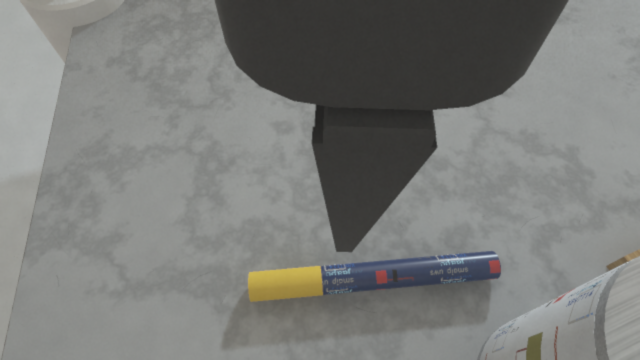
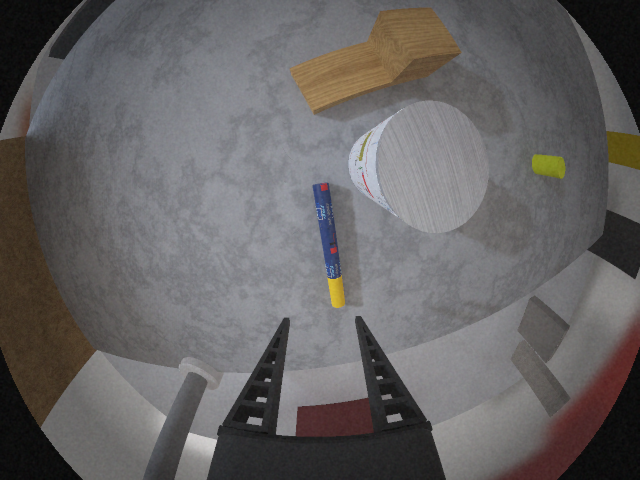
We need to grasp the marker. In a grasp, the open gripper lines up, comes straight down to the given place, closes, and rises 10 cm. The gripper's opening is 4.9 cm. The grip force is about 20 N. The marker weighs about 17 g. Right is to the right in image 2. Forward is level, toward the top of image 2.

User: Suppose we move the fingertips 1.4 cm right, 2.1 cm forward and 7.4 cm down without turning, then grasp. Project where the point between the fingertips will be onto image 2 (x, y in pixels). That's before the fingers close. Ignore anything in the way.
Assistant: [335, 255]

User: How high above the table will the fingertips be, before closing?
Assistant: 1.8 cm

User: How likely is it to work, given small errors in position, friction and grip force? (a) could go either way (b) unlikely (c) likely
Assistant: b
